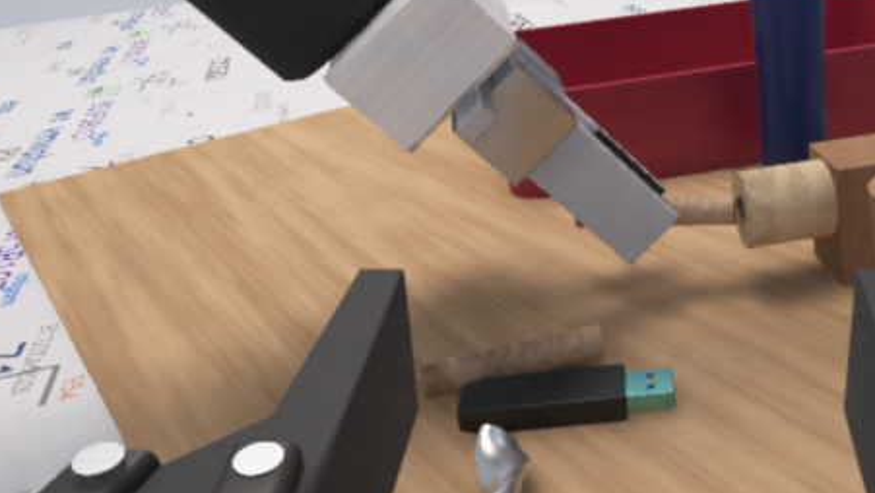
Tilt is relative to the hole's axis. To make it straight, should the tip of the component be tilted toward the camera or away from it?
The tip should be tilted 18.5° away from the camera.
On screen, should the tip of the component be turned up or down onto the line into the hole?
up
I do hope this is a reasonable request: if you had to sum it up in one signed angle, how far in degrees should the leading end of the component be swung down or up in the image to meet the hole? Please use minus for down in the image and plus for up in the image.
+7.7°
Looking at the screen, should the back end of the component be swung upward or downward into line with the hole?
downward
